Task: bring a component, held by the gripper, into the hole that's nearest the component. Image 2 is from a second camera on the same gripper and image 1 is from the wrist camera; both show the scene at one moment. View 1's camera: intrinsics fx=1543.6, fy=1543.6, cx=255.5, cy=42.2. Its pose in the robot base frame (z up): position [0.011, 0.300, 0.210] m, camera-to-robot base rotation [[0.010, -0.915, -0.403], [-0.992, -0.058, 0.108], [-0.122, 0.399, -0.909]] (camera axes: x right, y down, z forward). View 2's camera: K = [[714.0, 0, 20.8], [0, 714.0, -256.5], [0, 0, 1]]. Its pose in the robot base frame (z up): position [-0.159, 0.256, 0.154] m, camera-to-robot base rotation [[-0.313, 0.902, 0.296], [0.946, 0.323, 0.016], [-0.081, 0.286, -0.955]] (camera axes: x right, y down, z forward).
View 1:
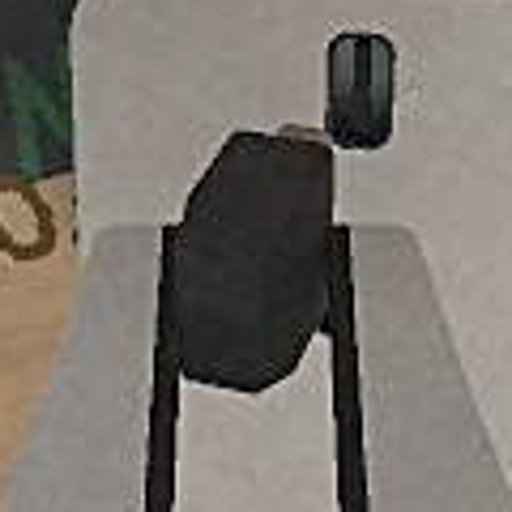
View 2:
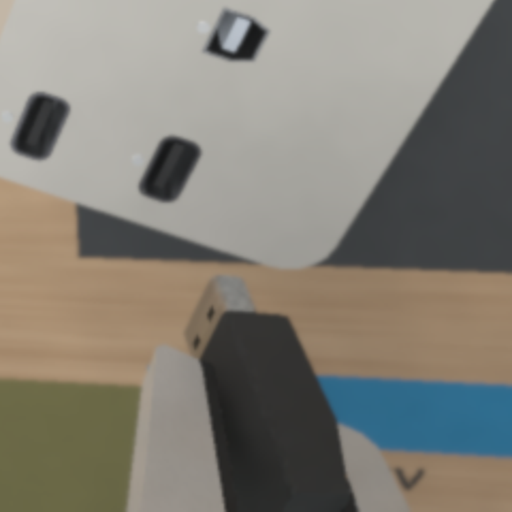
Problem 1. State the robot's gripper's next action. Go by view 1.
Swing the component's rear end 12° right and 5° to the near side, pivoting on its tip. Shift the component 4.1 mm right. Then slide it straight in.
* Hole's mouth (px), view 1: x=359, y=92
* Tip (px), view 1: x=305, y=180
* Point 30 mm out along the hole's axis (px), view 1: x=340, y=228
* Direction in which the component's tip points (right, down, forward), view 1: [0.33, -0.43, 0.84]
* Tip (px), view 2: x=213, y=306
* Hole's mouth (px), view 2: x=169, y=169
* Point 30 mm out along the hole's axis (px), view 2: x=195, y=361
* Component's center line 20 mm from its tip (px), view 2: x=279, y=481
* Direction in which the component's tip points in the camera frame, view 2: [-0.14, -0.29, 0.95]
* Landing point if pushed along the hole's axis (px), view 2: x=191, y=178
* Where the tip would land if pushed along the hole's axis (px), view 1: x=323, y=87
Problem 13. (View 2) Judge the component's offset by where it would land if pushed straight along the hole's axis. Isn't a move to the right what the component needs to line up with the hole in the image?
No
